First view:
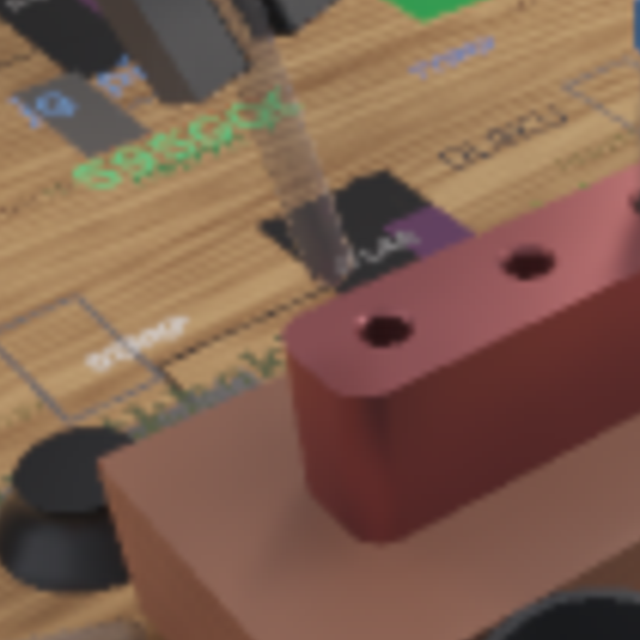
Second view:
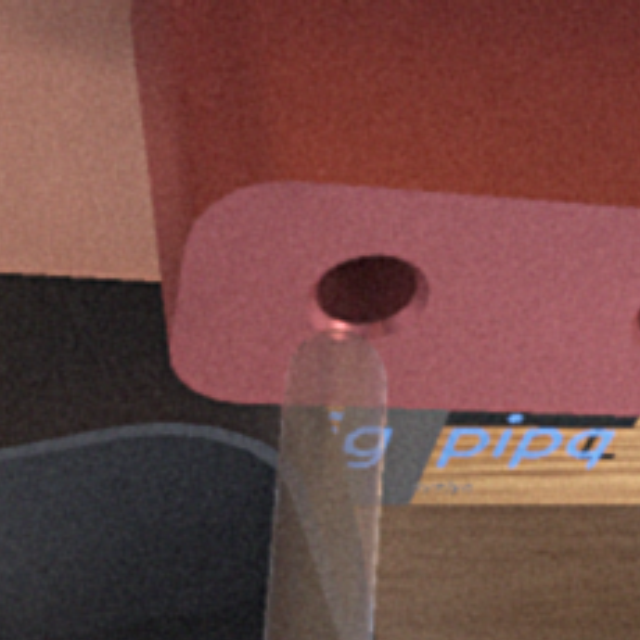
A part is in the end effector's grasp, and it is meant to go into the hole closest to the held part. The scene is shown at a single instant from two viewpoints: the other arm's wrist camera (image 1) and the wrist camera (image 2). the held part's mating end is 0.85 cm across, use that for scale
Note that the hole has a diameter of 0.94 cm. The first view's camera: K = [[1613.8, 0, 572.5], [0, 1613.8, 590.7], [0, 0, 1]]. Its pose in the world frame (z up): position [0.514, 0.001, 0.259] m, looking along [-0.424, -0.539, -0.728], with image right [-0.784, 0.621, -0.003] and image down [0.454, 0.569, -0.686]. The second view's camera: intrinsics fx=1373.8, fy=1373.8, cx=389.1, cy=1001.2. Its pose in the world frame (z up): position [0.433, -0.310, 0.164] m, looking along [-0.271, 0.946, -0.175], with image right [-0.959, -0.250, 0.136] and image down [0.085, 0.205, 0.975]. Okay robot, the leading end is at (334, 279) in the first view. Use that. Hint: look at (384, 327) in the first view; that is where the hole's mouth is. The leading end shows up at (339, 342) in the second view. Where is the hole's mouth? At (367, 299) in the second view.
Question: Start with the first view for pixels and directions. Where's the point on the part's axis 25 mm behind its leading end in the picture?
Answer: (292, 167)
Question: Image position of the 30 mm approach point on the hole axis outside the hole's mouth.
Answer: (368, 183)
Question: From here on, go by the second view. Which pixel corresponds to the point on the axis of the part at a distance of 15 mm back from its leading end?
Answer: (327, 500)
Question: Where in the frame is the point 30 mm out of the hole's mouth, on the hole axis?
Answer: (413, 604)
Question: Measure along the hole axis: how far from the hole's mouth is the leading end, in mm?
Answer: 9 mm
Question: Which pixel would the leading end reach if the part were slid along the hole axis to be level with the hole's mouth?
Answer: (324, 245)
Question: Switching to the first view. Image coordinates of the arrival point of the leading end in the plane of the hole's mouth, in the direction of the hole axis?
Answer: (340, 321)
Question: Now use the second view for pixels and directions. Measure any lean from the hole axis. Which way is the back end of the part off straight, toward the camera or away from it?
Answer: Toward the camera, by 3.9°.
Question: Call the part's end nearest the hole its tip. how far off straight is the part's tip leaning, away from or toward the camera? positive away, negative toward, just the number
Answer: +3.9°
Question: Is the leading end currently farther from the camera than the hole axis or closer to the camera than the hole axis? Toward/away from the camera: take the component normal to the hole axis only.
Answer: closer
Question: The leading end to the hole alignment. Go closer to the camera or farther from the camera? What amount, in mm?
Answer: 8 mm farther
